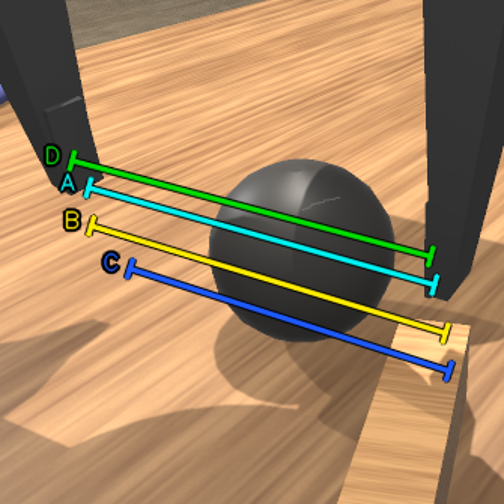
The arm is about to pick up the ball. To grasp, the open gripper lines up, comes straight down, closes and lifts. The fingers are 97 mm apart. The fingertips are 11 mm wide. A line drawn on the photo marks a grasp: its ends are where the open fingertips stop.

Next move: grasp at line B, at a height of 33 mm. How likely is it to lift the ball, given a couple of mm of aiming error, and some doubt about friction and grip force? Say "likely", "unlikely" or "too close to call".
unlikely
